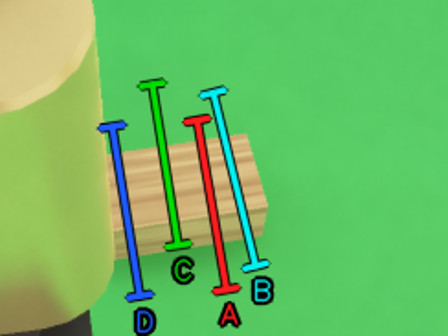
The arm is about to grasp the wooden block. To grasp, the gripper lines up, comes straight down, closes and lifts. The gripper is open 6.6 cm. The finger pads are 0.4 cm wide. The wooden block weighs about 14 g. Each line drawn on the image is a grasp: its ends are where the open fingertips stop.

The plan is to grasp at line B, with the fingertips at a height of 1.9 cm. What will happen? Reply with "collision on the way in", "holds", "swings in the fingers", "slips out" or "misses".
misses
